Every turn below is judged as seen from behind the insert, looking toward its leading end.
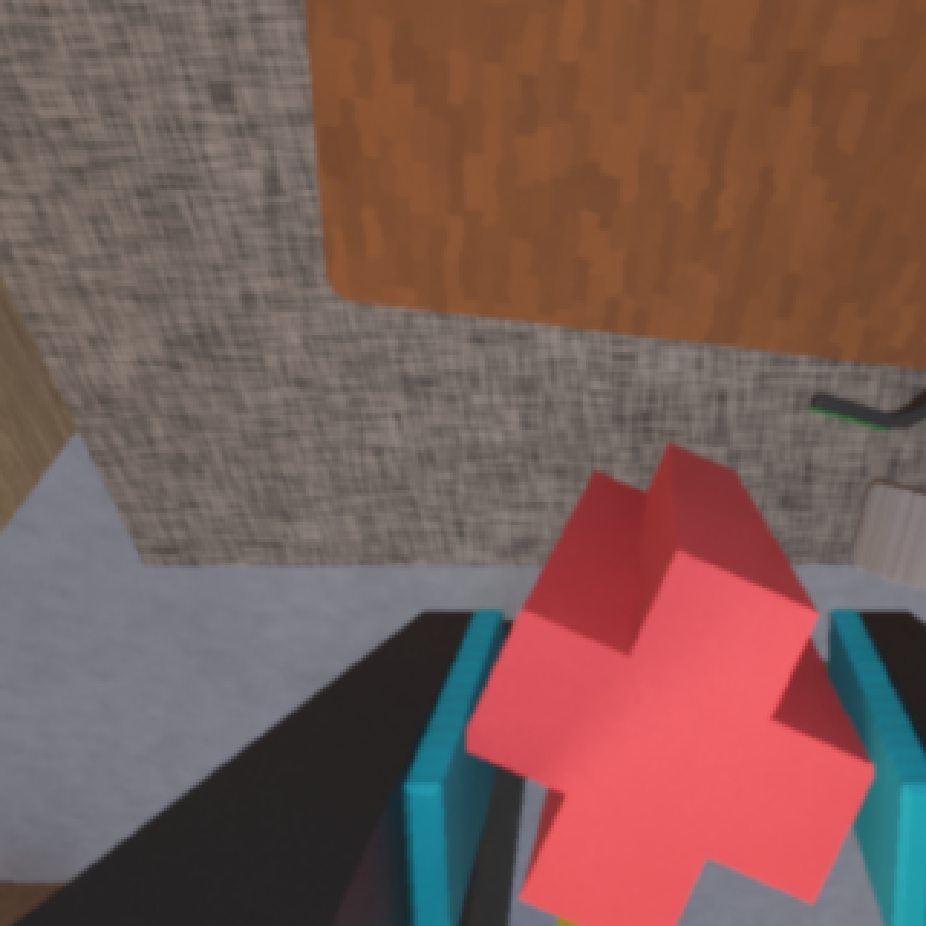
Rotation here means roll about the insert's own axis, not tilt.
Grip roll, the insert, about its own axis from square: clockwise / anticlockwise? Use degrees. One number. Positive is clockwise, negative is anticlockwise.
24.1

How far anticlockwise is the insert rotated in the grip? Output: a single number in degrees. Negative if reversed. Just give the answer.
-24.1
